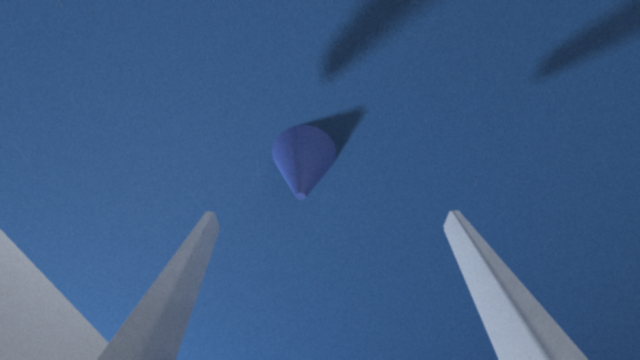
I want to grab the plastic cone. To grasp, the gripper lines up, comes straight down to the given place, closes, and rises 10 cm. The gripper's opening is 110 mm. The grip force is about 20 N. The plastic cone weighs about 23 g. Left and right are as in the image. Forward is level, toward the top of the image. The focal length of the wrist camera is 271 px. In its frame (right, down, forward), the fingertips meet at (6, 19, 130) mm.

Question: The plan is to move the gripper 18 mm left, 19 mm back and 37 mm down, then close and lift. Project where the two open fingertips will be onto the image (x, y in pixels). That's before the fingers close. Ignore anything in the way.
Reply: (212, 197) and (387, 197)

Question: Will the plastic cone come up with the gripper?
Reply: No.

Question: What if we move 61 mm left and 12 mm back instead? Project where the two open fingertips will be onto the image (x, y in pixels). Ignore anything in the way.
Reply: (102, 236) and (319, 235)

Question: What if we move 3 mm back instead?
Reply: (218, 224) and (444, 223)

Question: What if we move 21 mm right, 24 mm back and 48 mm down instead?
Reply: (278, 192) and (441, 192)

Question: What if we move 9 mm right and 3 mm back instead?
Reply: (236, 224) and (462, 223)
